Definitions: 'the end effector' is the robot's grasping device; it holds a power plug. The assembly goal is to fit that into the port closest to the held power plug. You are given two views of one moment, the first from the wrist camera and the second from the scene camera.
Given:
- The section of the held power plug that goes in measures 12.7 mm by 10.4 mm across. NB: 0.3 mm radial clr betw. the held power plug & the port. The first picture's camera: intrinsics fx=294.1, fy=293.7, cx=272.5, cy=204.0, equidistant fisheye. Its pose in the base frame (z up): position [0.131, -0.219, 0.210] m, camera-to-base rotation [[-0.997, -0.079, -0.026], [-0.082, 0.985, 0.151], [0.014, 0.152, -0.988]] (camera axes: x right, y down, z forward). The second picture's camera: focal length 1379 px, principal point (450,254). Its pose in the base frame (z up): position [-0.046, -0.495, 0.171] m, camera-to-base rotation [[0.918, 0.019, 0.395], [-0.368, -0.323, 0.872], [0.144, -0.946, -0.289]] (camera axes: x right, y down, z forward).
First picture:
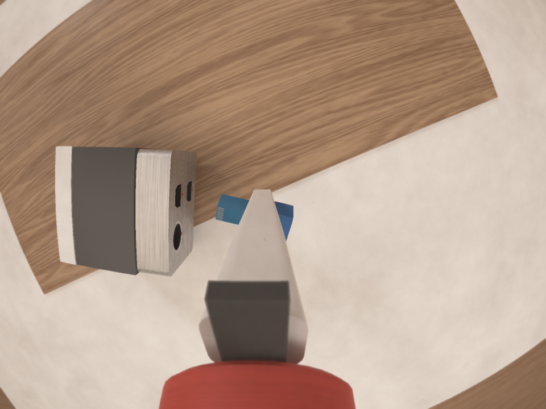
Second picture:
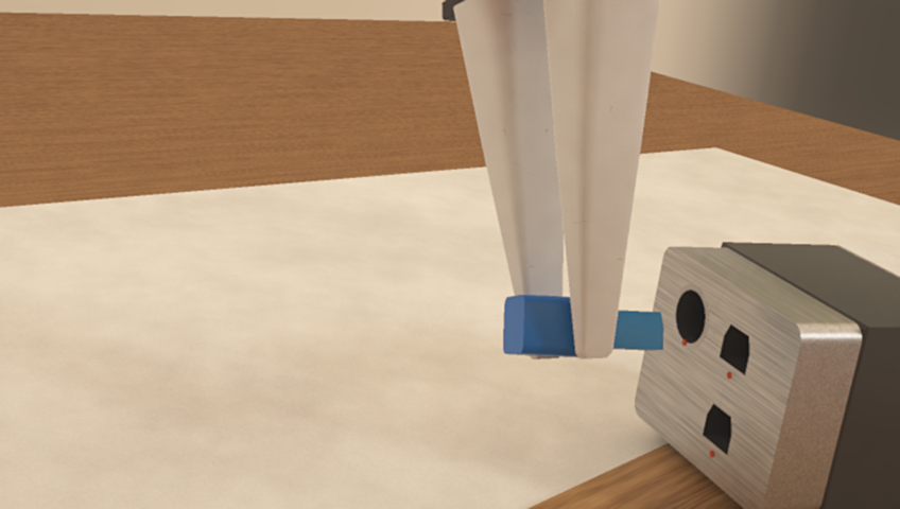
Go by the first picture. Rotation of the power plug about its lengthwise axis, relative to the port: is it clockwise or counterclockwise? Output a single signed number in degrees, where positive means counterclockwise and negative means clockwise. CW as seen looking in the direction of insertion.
+23

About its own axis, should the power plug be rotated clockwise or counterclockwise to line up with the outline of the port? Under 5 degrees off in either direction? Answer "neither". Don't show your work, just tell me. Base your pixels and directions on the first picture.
Clockwise

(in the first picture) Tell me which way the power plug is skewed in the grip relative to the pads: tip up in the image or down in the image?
Up

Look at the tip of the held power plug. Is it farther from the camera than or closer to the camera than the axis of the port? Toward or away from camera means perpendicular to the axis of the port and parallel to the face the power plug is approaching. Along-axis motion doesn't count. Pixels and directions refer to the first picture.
Closer

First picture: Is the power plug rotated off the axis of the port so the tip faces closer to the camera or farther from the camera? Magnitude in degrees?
2 degrees closer

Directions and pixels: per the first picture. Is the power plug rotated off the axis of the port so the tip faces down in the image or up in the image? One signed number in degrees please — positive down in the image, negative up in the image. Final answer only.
-8
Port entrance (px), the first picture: (178,196)
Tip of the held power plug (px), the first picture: (218,208)
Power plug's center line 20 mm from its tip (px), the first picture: (252,215)
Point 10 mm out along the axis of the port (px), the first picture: (194,197)
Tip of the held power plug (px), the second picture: (654,331)
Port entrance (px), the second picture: (735,348)
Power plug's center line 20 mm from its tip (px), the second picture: (586,328)
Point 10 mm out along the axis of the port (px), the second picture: (706,348)
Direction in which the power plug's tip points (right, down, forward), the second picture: [0.96, 0.06, 0.26]
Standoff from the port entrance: 24.9 mm
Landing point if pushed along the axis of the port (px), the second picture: (729,331)
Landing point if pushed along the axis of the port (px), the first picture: (176,204)

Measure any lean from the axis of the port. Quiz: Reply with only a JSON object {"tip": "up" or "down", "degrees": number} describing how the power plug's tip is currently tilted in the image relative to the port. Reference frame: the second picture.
{"tip": "down", "degrees": 3}

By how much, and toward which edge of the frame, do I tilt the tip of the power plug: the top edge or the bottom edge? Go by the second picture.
3° toward the top edge
